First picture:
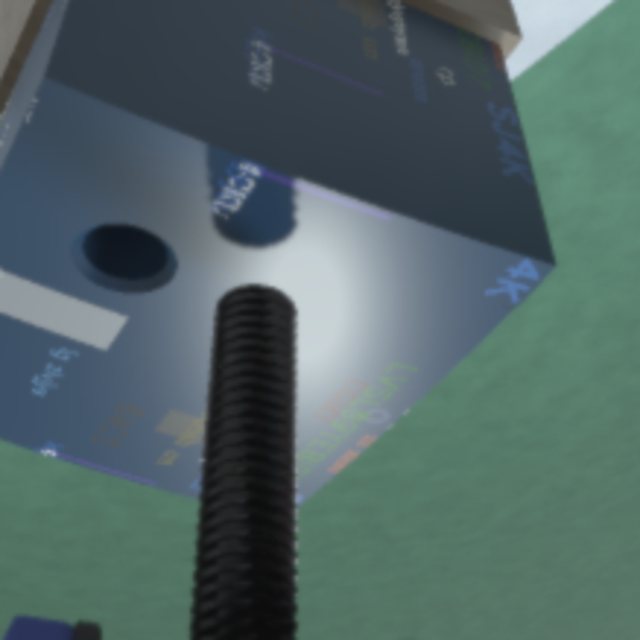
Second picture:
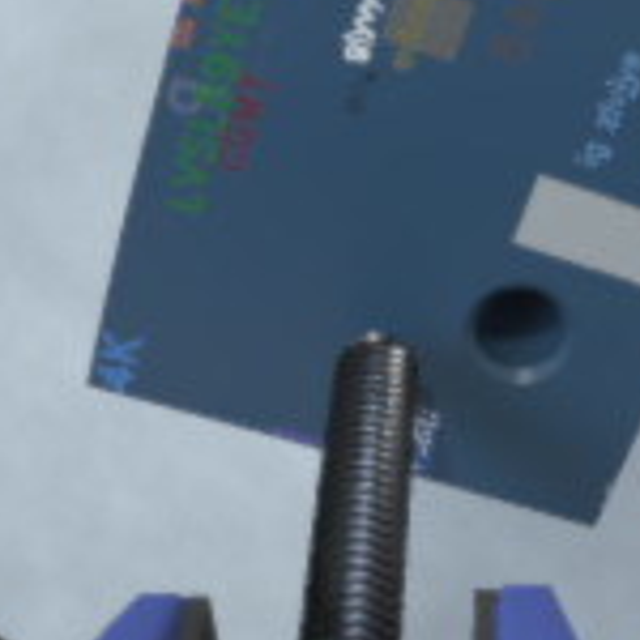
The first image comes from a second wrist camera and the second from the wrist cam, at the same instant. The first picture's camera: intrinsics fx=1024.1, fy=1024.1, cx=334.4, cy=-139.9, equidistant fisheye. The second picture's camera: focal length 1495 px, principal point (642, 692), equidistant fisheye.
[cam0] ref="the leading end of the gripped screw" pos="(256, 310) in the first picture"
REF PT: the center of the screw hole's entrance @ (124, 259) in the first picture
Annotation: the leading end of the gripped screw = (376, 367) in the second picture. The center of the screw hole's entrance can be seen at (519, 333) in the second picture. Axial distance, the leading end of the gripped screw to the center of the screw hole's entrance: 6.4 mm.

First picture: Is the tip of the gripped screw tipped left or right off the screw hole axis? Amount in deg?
right, 1°
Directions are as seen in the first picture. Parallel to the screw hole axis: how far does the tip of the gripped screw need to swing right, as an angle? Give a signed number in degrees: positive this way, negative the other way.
-1
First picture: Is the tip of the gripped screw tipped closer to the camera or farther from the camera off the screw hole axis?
farther
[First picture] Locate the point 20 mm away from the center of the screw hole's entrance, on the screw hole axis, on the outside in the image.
(102, 390)
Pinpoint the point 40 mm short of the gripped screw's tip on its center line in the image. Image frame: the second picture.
(353, 602)
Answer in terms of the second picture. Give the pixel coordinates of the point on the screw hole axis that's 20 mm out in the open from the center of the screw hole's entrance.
(520, 415)
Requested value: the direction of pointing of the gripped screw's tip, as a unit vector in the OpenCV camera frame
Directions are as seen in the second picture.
[-0.08, -0.72, 0.69]
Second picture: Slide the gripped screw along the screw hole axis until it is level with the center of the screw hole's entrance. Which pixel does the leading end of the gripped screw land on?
(381, 342)
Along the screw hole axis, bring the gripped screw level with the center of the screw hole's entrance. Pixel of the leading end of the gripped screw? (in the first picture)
(257, 270)
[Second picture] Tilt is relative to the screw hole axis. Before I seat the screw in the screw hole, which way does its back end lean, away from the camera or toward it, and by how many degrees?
Away from the camera, by 6 degrees.
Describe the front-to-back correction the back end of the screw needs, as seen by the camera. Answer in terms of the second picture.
Leaning toward the camera
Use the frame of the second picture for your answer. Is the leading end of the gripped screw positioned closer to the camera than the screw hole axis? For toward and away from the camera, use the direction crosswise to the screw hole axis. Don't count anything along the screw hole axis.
no
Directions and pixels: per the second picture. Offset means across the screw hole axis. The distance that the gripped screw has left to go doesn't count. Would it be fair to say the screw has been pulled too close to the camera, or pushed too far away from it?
pushed
